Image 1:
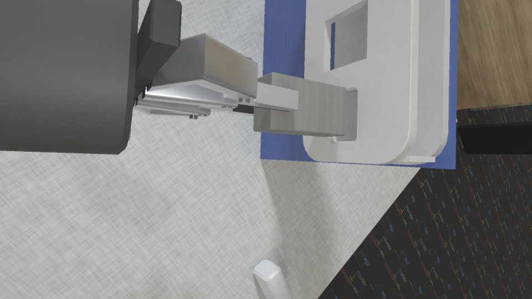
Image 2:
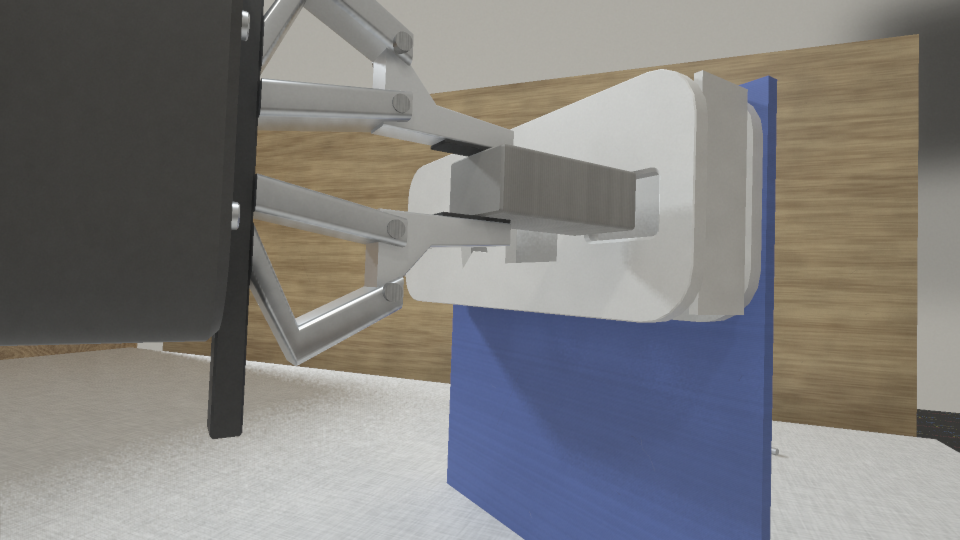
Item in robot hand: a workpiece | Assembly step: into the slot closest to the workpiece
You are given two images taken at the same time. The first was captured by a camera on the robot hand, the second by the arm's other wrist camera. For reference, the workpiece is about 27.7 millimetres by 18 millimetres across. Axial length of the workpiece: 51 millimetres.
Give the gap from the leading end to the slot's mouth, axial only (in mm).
6.1 mm

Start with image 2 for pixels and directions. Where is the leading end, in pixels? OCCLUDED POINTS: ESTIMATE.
[603, 206]

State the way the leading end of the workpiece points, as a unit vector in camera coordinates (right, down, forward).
[0.84, 0.05, 0.54]

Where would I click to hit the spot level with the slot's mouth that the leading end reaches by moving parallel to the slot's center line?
[616, 208]

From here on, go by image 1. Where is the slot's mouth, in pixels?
[342, 116]

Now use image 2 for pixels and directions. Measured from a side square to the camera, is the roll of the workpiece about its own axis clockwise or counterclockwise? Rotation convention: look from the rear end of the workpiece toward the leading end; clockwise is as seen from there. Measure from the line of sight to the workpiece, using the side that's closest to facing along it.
Counterclockwise

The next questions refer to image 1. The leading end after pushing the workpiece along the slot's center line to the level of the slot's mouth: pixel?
[342, 114]

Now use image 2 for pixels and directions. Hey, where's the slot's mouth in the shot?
[619, 208]

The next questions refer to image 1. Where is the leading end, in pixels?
[334, 113]

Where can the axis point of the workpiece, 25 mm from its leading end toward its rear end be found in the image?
[302, 108]

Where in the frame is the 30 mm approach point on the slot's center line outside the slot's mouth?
[303, 111]

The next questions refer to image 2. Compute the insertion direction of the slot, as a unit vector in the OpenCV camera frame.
[0.84, 0.05, 0.54]

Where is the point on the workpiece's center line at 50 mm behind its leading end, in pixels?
[474, 185]

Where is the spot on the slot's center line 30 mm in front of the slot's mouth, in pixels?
[550, 196]

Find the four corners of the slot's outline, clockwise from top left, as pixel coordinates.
[587, 184], [657, 169], [655, 235], [586, 241]

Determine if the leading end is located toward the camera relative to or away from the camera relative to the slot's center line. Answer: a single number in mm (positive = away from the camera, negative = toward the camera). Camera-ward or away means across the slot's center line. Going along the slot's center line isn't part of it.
1.2

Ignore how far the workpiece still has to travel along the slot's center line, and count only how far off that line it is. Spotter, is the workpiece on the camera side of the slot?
No
